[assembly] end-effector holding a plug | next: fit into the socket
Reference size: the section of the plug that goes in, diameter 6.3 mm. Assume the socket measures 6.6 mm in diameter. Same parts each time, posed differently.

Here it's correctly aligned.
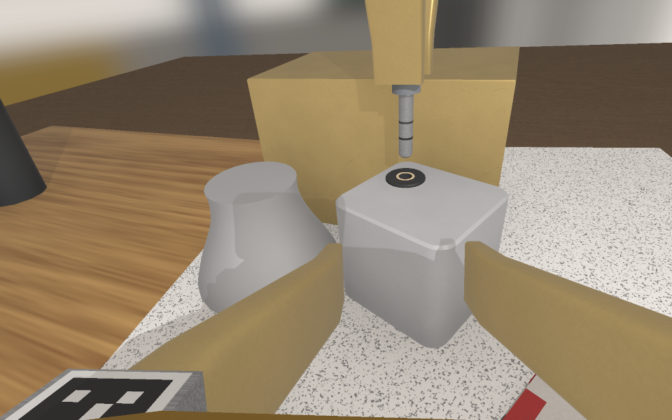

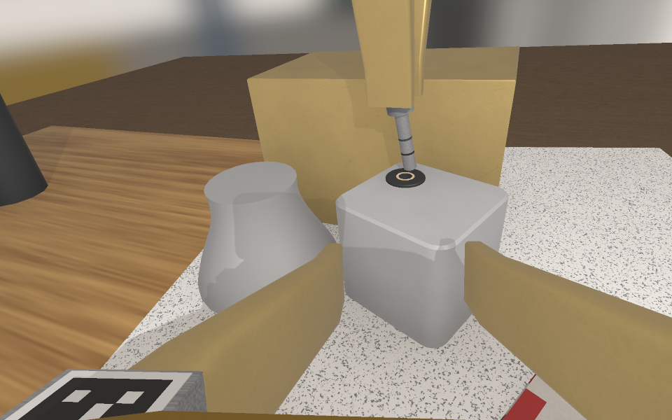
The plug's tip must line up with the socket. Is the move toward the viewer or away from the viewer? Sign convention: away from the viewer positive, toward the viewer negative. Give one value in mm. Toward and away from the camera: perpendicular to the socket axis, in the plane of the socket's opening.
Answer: -4.6

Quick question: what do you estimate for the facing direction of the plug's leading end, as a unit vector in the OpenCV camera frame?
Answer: [0.25, 0.81, 0.53]

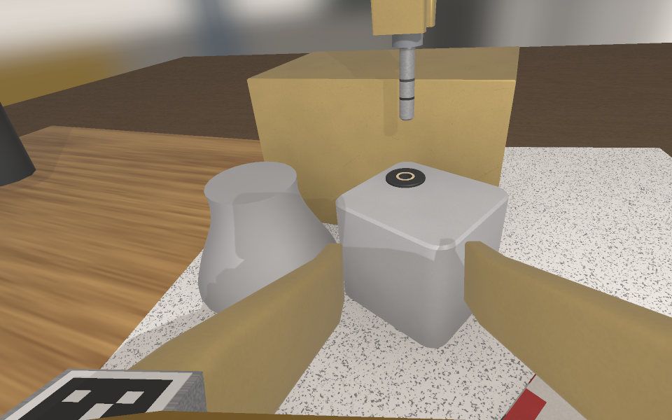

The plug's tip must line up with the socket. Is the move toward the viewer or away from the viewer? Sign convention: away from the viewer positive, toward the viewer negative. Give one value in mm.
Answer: 1.9

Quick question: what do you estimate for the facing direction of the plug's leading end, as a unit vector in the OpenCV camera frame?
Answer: [0.09, 0.86, 0.51]

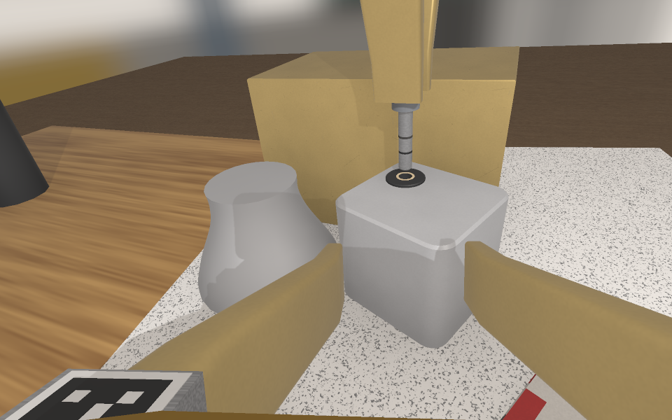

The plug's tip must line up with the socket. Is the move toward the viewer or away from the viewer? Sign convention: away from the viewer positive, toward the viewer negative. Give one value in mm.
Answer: -0.1

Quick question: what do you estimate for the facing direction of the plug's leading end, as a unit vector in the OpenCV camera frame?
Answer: [0.10, 0.83, 0.55]

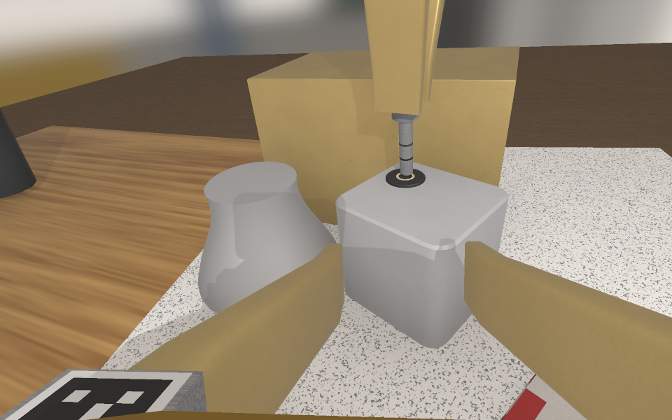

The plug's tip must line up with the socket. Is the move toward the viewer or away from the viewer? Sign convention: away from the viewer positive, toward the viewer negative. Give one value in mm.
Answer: -2.2

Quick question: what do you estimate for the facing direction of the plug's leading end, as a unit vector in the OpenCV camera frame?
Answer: [0.13, 0.78, 0.62]
